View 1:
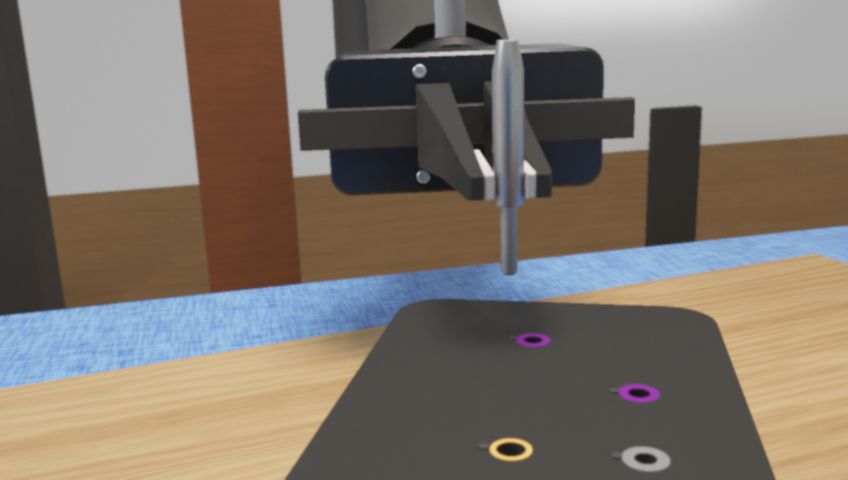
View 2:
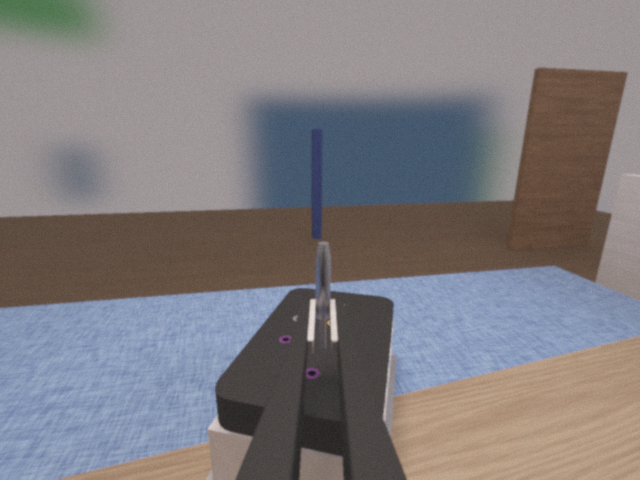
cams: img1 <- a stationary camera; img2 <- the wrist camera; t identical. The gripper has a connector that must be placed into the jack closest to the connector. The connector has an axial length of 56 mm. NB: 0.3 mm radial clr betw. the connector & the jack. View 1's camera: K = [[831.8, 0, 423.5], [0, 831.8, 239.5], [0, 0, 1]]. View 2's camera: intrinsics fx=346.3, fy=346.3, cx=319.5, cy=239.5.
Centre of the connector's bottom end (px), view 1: [509, 273]
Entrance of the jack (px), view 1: [533, 340]
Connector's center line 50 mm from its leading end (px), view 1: [507, 67]
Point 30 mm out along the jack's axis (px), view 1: [533, 223]
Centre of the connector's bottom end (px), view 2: [322, 348]
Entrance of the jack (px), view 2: [311, 373]
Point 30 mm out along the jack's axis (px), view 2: [311, 323]
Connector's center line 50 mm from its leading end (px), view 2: [323, 255]
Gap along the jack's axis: 1.69 cm
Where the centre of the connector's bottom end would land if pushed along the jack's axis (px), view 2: [322, 376]
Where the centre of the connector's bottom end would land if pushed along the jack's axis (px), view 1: [509, 337]

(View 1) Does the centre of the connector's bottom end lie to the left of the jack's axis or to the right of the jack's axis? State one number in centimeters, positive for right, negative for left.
-0.58

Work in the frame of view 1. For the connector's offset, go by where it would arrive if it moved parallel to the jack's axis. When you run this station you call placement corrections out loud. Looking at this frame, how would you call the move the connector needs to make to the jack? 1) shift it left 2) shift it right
2

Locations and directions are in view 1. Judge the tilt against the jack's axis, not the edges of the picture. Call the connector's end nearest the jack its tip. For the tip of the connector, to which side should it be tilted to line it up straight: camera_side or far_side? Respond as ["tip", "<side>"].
["tip", "camera_side"]

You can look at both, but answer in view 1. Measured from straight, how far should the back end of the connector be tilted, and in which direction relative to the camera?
2°, away from the camera

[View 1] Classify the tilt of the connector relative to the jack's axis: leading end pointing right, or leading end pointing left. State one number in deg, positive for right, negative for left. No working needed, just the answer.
0

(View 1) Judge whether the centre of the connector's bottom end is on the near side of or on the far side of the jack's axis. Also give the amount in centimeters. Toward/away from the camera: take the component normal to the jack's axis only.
Far side, 0.15 cm

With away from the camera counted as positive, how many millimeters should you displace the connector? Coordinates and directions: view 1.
-1.5 mm
